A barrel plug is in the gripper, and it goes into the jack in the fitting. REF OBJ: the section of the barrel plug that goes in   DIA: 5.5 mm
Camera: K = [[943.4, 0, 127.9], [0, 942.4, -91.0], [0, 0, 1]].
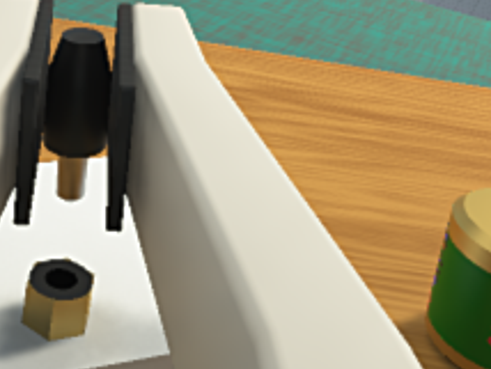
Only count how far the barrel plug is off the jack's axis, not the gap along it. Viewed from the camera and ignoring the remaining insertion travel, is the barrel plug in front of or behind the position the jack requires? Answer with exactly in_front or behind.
behind
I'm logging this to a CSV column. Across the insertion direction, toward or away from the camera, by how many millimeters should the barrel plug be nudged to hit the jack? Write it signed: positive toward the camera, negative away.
9.0
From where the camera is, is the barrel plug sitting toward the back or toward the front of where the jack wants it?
back
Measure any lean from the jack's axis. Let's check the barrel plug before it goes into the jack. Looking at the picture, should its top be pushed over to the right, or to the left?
Right
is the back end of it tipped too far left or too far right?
left
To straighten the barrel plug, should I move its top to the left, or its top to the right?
Top to the right
